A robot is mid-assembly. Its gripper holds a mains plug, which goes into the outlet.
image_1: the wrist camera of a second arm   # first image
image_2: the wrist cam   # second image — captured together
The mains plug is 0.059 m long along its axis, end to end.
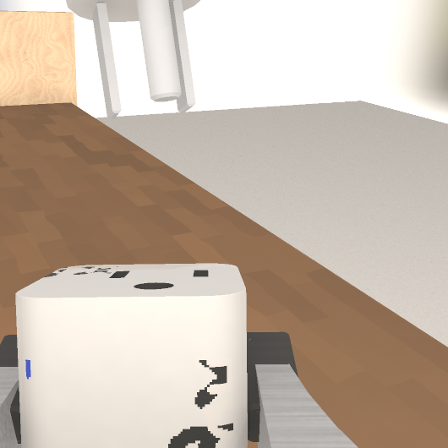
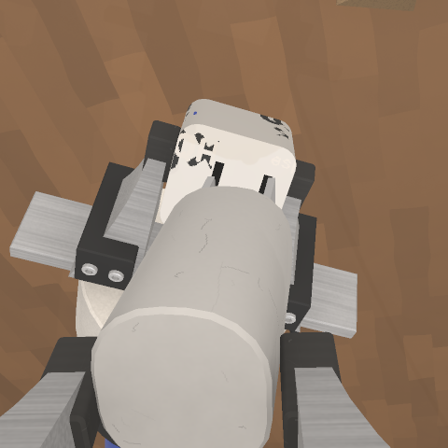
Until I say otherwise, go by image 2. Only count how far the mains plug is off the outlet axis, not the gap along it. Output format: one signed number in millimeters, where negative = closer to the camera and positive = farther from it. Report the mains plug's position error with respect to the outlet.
-9.5
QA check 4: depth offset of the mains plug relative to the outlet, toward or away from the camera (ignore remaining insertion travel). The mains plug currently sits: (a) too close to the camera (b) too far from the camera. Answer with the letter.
a
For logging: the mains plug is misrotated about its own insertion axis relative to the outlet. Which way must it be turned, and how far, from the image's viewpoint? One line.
clockwise 18 degrees
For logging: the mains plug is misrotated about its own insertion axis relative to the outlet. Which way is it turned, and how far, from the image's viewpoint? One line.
counterclockwise 18 degrees
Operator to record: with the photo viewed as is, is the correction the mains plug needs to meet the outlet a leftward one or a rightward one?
Leftward
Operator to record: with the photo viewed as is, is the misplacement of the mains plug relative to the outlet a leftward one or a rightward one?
Rightward
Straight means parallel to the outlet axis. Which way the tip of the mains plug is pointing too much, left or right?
It points too much to the right.
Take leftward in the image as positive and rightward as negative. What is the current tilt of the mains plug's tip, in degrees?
-7°
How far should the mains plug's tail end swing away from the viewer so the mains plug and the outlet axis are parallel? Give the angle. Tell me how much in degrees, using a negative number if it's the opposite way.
2
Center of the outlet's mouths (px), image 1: (157, 279)
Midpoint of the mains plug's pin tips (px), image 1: (157, 106)
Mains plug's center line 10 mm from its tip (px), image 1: (149, 44)
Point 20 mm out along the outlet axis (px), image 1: (154, 142)
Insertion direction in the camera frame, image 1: [0.02, 1.00, 0.07]
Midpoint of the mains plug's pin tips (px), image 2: (242, 212)
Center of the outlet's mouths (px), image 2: (235, 198)
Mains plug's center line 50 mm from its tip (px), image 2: (195, 355)
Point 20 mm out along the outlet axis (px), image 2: (232, 236)
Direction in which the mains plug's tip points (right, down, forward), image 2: [0.11, -0.42, 0.90]
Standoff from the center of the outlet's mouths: 26.5 mm
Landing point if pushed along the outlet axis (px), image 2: (244, 165)
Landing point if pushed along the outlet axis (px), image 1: (161, 269)
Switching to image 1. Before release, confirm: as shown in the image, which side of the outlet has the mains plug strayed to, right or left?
Right
